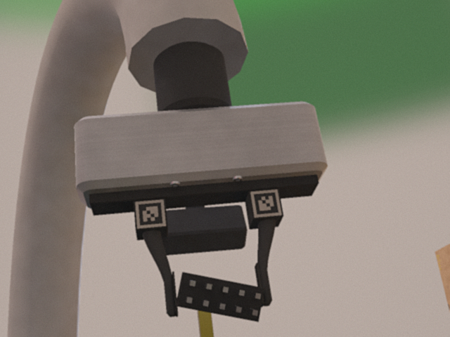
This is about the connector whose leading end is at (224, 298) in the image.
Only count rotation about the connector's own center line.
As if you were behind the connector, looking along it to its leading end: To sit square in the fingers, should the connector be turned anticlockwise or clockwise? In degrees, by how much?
17° clockwise
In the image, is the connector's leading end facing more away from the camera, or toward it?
toward
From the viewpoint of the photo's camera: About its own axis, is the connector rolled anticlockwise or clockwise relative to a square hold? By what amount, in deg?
17° clockwise
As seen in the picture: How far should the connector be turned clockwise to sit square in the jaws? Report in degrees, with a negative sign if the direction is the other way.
-17
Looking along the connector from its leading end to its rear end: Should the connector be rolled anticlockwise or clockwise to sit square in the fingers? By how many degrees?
17° anticlockwise
